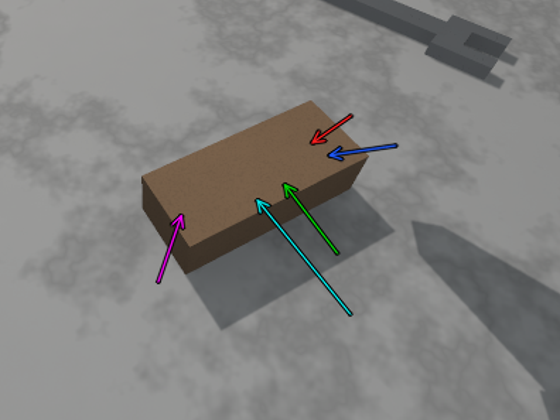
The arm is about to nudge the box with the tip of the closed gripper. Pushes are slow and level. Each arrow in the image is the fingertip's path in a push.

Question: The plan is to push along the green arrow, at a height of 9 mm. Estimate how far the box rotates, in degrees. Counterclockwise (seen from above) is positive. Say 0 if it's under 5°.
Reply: 28
